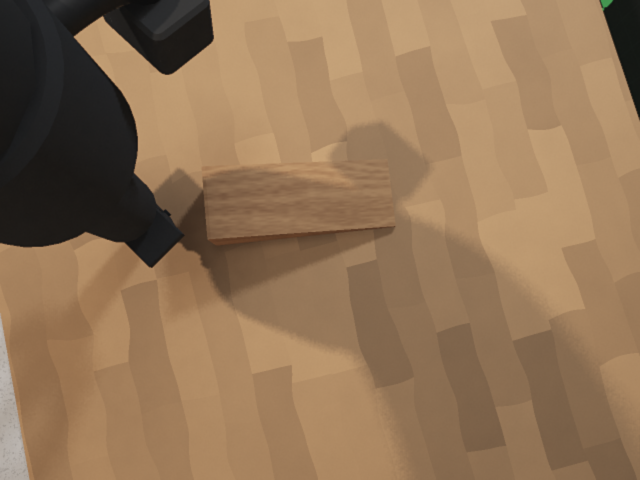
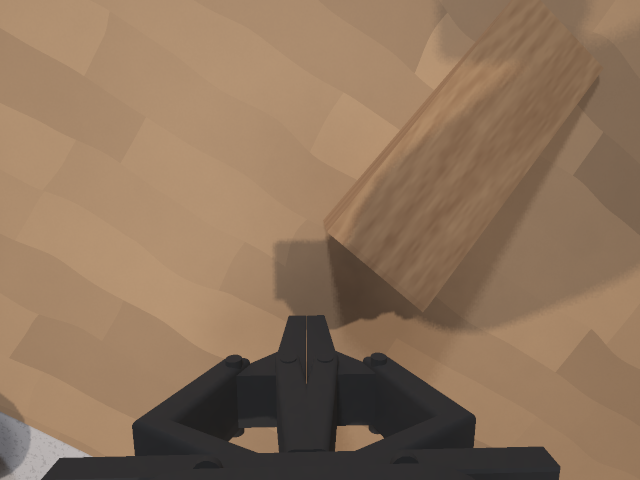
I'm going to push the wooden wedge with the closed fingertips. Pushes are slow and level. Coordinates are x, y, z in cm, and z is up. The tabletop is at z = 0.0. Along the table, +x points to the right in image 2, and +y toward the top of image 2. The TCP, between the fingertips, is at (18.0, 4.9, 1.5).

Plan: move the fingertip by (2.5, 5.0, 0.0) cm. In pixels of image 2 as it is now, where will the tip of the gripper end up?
(374, 205)

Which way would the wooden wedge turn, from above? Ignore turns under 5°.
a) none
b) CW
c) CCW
b

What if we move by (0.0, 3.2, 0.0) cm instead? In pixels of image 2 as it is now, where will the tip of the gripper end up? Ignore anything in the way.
(306, 252)

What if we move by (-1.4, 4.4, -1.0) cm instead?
(269, 217)

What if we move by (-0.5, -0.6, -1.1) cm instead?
(294, 337)

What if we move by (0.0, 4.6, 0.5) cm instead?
(305, 217)
